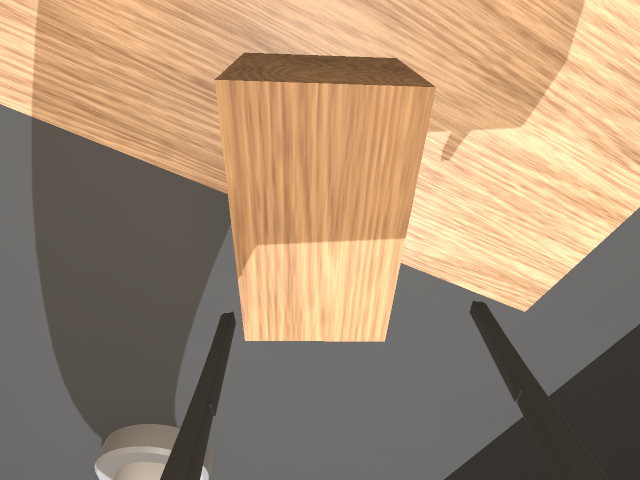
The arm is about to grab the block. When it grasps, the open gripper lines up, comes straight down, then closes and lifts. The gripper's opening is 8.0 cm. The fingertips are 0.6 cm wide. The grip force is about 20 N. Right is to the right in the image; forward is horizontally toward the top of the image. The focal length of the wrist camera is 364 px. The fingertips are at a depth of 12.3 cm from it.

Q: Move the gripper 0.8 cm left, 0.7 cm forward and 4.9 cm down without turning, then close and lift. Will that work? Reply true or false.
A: true

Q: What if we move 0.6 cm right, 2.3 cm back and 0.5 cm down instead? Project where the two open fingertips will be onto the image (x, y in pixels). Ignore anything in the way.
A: (259, 349) and (466, 339)

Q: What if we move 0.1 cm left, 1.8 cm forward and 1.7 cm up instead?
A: (212, 316) and (505, 302)
